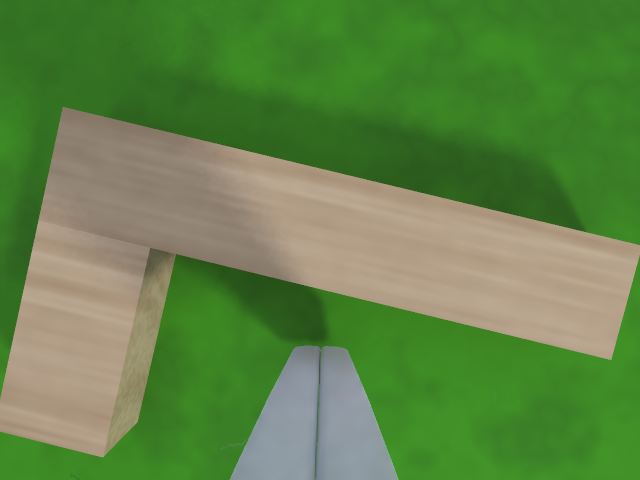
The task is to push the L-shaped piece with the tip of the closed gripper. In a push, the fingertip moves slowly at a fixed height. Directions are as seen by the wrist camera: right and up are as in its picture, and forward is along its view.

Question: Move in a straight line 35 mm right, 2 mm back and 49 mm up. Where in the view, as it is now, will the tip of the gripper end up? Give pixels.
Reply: (465, 161)

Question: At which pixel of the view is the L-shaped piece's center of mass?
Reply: (268, 259)

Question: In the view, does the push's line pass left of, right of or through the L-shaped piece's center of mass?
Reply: Right of it

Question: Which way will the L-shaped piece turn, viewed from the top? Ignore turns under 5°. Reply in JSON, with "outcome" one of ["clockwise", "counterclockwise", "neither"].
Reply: {"outcome": "counterclockwise"}
